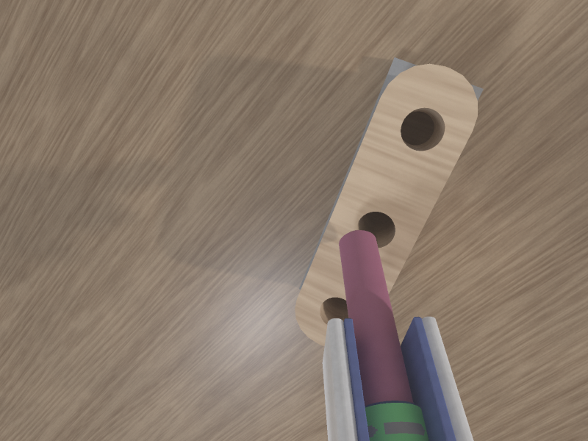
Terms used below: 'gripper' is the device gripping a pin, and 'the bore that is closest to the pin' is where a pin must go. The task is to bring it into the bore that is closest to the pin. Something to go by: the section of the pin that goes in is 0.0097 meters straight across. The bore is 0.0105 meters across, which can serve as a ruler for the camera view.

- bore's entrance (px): (375, 230)
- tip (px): (356, 238)
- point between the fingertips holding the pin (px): (373, 342)
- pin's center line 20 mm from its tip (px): (368, 305)
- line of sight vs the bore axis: 16°
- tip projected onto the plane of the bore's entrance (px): (358, 232)

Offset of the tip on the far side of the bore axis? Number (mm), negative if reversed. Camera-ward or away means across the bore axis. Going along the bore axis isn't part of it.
1.8

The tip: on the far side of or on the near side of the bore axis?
far side

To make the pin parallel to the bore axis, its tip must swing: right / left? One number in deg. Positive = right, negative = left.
20

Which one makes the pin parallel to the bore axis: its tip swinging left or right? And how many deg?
right, 20°

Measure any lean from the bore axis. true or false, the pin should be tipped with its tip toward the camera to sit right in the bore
false

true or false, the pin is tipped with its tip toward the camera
true
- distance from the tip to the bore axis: 4.6 mm
